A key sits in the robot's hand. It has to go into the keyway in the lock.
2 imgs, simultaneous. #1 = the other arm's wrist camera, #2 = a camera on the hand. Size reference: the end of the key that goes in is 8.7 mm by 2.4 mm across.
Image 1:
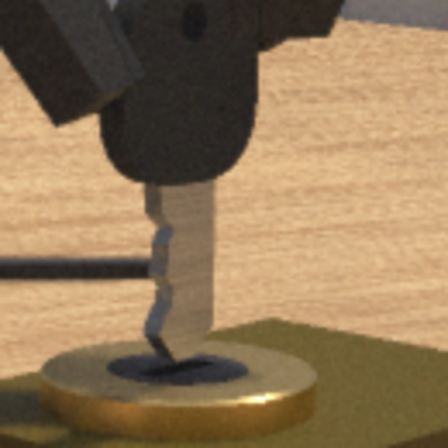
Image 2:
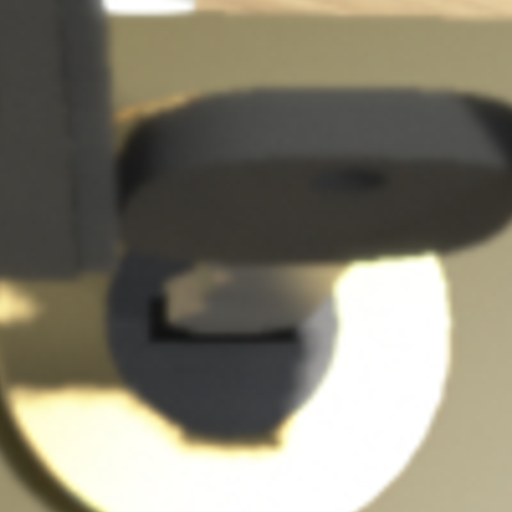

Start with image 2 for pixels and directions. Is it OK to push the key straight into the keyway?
Yes. It's lined up and straight, so guide it straight in.
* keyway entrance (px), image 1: (177, 368)
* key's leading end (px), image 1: (176, 357)
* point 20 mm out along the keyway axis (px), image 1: (180, 177)
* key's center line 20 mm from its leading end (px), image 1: (179, 165)
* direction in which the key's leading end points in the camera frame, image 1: [0.01, 0.98, 0.20]
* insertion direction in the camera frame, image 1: [0.00, 0.98, 0.20]
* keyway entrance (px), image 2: (223, 320)
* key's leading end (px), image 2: (225, 314)
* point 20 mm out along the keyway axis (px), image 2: (286, 234)
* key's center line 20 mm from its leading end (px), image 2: (289, 227)
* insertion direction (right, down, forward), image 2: [-0.15, 0.13, 0.98]
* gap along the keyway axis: 1.2 mm
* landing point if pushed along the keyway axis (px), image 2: (221, 319)
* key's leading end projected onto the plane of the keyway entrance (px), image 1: (176, 368)

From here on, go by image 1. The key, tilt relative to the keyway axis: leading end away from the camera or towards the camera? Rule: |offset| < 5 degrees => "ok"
ok
